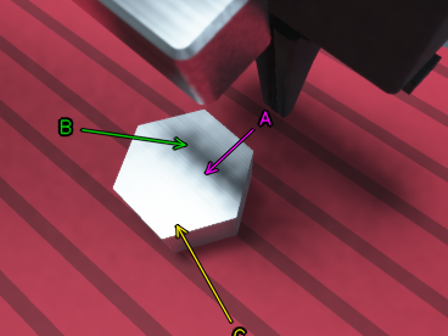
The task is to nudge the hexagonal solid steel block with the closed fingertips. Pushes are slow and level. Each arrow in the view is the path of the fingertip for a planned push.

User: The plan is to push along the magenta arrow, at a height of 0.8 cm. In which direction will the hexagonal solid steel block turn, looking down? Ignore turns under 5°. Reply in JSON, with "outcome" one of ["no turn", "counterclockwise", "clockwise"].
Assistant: {"outcome": "no turn"}
